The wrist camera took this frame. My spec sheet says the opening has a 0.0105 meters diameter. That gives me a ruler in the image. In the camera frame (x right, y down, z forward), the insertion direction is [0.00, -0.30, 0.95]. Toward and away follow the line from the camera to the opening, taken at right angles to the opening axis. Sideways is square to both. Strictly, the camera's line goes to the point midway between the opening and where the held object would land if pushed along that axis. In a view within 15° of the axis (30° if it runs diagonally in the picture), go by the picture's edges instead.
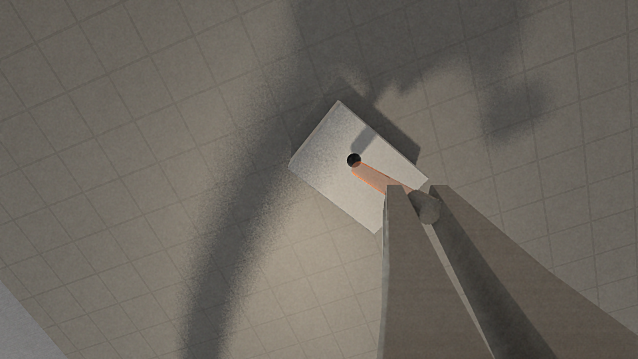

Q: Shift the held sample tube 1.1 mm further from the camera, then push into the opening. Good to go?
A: No. That move goes the wrong way. Tilt the held sample tube's tail end 16° to the left and 9° nearer to the camera, pivoting on its tip. Shift the held sample tube 1.1 mm nearer to the camera. Then guide it straight in.
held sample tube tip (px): (357, 168)
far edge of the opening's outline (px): (357, 166)
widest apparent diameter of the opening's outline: 15 px
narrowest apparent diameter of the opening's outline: 14 px
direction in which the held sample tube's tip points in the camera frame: [-0.31, -0.30, 0.90]
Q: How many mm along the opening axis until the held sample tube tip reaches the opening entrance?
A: Unclear at this size: probably 12 to 33 mm. A closer look would settle it.
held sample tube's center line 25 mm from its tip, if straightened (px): (363, 179)
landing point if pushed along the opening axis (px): (354, 161)
